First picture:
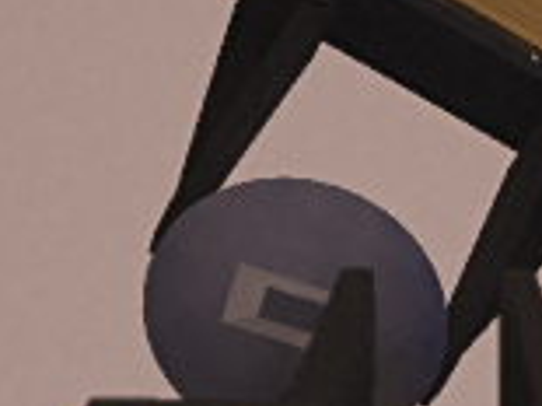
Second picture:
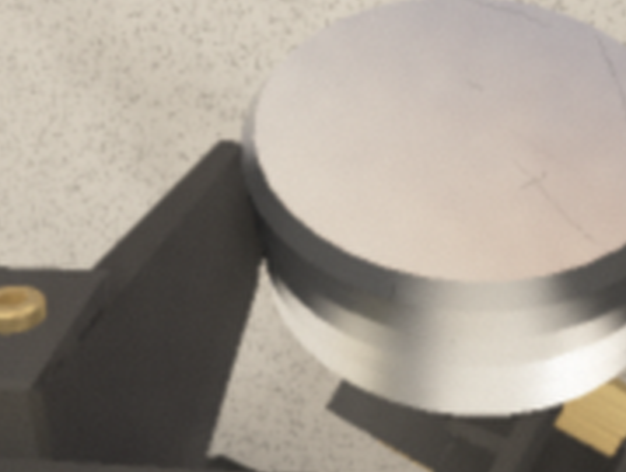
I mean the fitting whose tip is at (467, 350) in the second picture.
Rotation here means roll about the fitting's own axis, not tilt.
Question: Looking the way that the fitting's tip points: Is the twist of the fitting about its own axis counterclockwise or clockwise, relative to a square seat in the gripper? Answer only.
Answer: Clockwise

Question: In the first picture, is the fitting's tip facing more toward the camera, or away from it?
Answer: Toward
